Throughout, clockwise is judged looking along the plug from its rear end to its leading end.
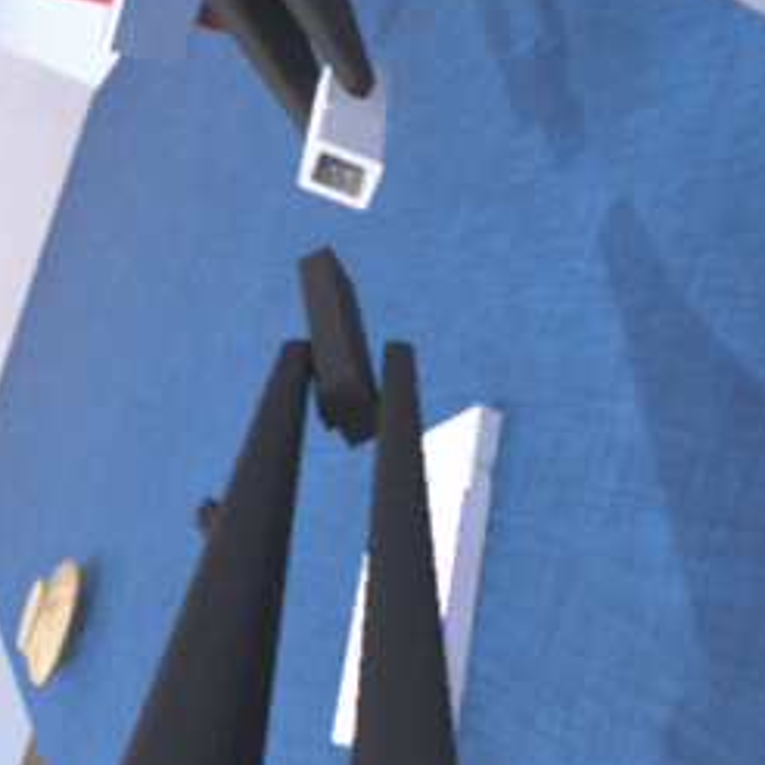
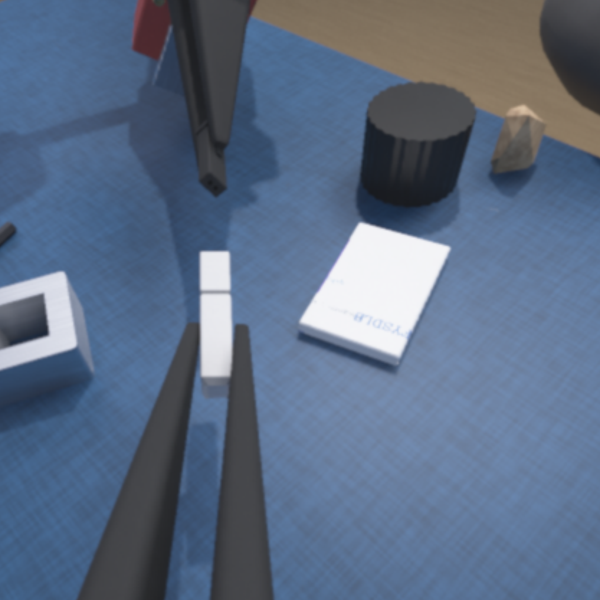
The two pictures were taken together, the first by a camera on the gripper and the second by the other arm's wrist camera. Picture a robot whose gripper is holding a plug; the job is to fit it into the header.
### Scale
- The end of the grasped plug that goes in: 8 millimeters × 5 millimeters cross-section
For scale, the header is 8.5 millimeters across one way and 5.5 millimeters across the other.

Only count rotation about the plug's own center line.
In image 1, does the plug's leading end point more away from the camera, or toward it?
Away
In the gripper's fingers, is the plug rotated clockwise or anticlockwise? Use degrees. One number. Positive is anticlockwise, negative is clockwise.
24.8
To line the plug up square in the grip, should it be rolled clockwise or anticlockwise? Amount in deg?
Clockwise, 24.8°
